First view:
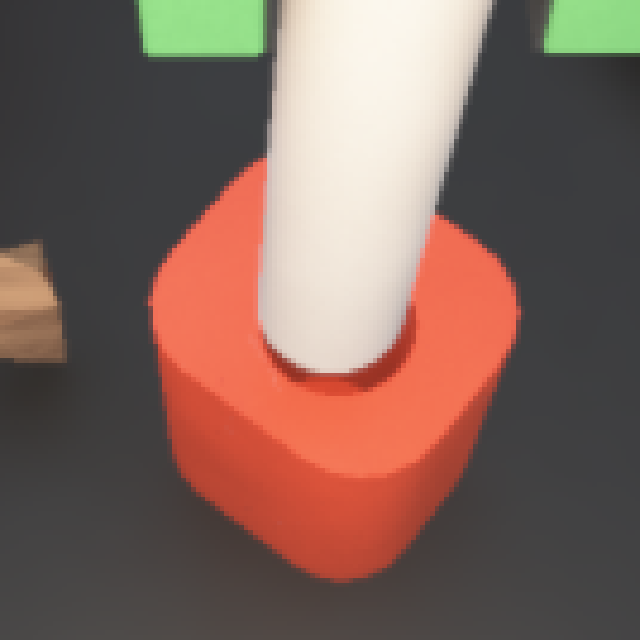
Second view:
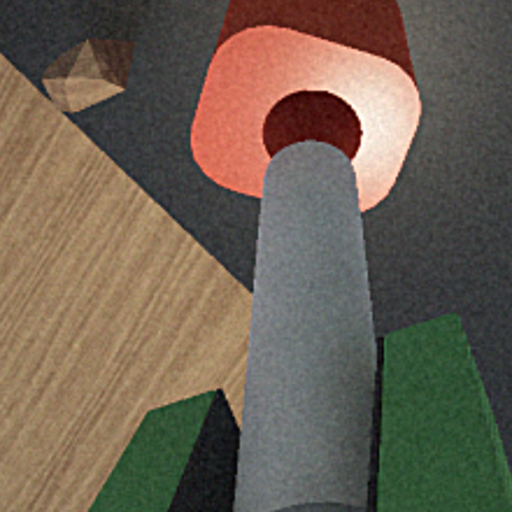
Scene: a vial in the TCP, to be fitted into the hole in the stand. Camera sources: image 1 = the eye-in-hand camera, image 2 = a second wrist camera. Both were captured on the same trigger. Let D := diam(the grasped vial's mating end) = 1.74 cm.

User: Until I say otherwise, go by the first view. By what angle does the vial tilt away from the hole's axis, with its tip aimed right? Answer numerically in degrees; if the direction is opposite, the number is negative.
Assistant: -2

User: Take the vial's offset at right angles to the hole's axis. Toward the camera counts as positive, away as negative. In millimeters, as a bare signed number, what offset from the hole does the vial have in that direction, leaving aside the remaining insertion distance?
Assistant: 3.5

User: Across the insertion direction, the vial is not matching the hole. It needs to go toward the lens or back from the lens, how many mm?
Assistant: Back from the lens, 3.5 mm.

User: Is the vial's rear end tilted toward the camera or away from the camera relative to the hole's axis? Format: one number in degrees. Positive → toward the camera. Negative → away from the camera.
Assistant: -1
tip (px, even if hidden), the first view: [330, 308]
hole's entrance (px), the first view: [338, 323]
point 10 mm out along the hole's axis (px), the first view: [342, 288]
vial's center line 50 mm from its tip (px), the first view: [374, 60]
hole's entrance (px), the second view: [312, 134]
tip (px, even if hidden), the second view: [310, 180]
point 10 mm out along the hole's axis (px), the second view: [311, 158]
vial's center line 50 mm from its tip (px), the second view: [312, 353]
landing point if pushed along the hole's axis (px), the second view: [311, 150]
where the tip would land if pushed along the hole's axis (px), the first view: [326, 347]

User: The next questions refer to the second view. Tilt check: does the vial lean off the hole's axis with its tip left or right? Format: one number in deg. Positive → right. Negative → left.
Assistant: -1
